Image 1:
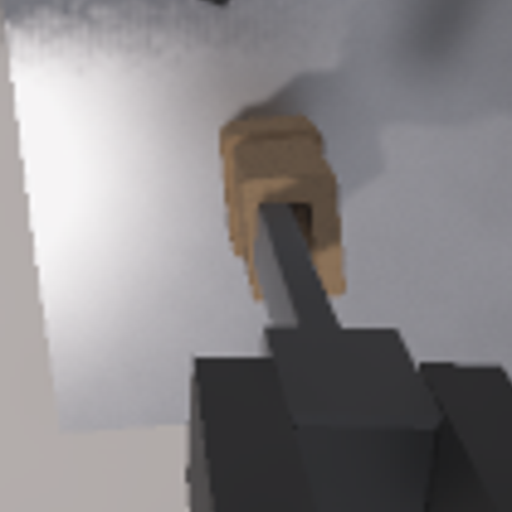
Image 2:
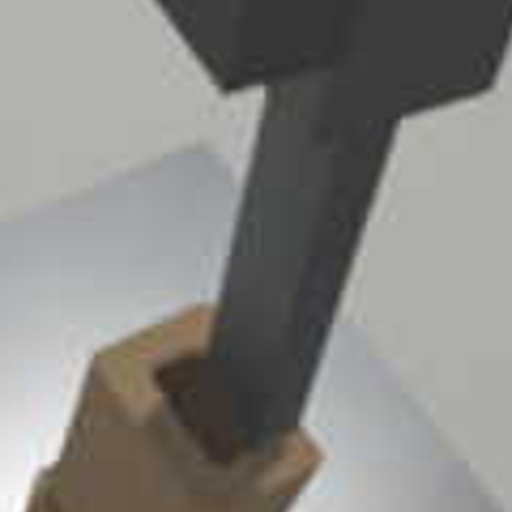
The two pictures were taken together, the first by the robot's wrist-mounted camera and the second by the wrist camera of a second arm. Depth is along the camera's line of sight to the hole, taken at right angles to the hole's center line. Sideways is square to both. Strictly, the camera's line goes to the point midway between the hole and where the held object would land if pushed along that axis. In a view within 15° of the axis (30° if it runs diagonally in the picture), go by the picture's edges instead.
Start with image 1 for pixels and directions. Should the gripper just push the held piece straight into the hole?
No. Tilt the held piece's tail end 7° toward the viewer, pivoting on its tip. Roll it 8° anticlockwise, as seen from its tail end. Move the held piece 3.4 mm to the right and 2.7 mm away from the viewer. Then guide it straight in.
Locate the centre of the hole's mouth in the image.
(294, 239)
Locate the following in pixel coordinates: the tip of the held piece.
(271, 234)
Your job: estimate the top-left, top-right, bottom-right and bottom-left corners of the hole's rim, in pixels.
(272, 205), (310, 201), (316, 272), (278, 276)
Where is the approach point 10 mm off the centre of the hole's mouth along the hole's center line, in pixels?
(301, 256)
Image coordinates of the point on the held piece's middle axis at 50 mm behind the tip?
(323, 383)
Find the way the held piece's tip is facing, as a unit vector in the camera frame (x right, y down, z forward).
[0.02, -0.31, 0.95]
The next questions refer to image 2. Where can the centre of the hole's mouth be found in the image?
(207, 404)
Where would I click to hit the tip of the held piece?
(249, 396)
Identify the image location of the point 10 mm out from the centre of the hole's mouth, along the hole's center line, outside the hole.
(229, 357)
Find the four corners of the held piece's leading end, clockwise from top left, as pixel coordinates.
(206, 363), (244, 350), (294, 429), (255, 443)
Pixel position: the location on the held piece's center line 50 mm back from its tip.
(344, 56)
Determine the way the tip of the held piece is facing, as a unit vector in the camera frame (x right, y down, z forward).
[-0.01, 0.63, 0.77]
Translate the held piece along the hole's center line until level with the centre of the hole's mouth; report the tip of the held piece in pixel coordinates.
(246, 403)
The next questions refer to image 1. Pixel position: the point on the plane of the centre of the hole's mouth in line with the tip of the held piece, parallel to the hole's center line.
(270, 231)
